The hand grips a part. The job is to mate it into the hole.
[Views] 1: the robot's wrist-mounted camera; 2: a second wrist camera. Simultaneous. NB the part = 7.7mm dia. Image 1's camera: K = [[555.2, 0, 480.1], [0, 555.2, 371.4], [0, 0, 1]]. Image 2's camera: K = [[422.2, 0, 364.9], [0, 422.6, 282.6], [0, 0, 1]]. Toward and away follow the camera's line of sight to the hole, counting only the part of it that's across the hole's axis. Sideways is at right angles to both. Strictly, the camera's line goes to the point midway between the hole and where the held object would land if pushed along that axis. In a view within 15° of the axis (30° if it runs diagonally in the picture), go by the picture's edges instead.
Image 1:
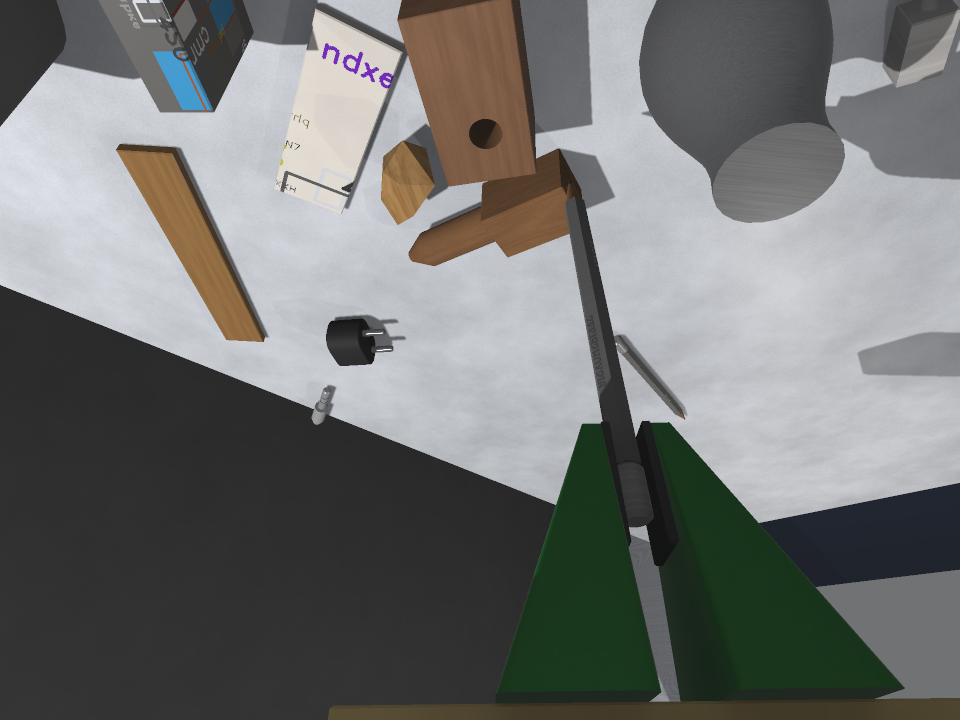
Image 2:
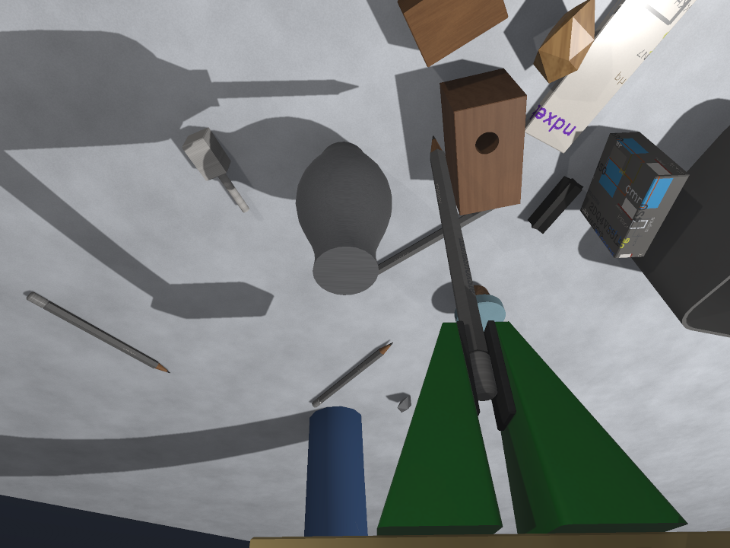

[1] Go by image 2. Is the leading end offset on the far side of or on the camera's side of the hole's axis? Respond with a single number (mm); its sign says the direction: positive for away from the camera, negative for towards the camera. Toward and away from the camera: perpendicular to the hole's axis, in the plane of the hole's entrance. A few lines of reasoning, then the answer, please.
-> Image 2: leading end at (433, 136), hole at (487, 143)
Image 1: leading end at (569, 179), hole at (485, 134)
Let g be the gap along the axis, d the offset away from image 2's camera, and s the offset to the right in image 2
s ≈ -22.2 mm
In image 2 it looks -17.0 mm out along the axis: 0.52 g + 0.85 d + 0.07 s = -17.0
In image 1 it looks 14.3 mm out along the axis: 0.56 g - 0.69 d + 0.45 s = 14.3
Solving: g = 12.0 mm, d = -25.5 mm
Answer: -25.5
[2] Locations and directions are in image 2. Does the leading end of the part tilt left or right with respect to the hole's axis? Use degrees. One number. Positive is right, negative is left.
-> 5
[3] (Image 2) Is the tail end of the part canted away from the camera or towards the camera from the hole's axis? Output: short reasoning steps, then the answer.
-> Leading end at (433, 136)
50 mm back along its center line: (446, 202)
If it were straight, that would be at (453, 190)
The difference has a component of 7.7 px away from the camera
At about 1.98 px/mm, that's 7.7 / 1.98 = 3.9 mm
Its tail end leans asin(3.9 / 50) = 4° that way, so its leading end points towards the camera
Answer: Away
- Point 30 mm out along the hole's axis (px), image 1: (483, 187)
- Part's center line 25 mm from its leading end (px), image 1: (577, 219)
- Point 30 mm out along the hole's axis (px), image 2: (502, 171)
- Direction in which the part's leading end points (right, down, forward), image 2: [-0.01, -0.77, 0.63]
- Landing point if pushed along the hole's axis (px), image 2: (429, 125)
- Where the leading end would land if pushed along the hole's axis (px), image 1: (568, 159)
